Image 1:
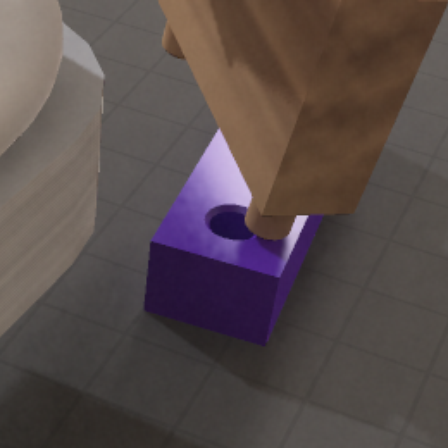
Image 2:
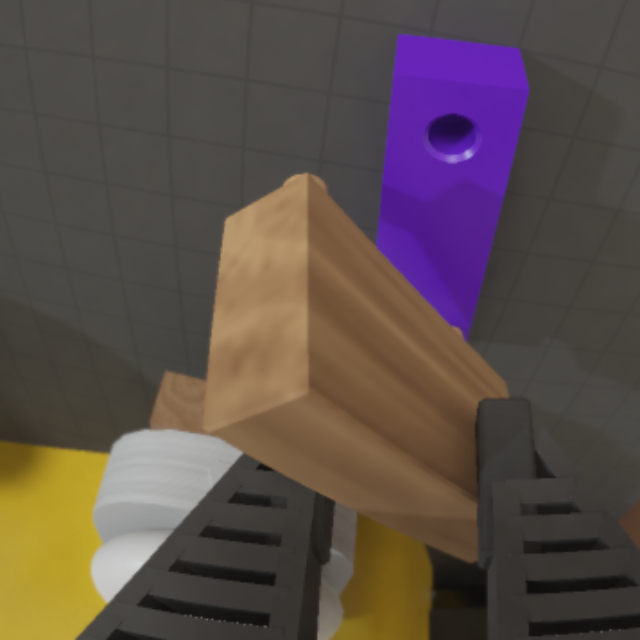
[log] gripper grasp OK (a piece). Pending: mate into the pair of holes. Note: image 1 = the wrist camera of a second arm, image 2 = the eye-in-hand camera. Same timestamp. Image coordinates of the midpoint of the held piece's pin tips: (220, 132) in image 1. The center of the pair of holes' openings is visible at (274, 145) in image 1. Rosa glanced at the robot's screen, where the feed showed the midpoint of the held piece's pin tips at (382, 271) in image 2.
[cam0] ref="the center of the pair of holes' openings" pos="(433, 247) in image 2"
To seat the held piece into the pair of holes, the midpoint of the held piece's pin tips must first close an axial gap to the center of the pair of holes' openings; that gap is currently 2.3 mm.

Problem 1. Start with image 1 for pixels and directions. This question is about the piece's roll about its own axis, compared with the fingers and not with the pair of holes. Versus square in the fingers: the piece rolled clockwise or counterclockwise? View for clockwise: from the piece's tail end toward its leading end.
counterclockwise
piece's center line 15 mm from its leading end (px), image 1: (250, 35)
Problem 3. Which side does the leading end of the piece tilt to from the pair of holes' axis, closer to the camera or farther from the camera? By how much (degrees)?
farther, 2°
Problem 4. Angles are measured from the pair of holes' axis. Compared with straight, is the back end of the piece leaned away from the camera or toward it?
Toward the camera
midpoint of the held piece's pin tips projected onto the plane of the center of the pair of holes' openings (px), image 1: (218, 146)
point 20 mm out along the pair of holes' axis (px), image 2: (433, 356)
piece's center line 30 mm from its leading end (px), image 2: (405, 453)
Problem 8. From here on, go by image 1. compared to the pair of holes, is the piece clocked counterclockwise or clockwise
counterclockwise
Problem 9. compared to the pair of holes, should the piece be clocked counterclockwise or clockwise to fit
clockwise
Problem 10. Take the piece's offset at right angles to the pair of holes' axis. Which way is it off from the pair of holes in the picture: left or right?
Left
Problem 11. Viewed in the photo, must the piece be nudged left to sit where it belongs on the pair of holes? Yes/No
No
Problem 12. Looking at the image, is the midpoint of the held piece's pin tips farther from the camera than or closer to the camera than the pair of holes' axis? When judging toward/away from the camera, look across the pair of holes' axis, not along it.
closer
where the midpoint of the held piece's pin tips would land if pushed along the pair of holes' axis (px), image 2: (383, 260)
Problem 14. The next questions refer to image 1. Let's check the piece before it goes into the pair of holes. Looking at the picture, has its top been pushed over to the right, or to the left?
Right
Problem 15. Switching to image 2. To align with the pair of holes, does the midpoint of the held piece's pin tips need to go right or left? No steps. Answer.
right
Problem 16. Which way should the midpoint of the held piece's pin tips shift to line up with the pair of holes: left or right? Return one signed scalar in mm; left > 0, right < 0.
-7.3
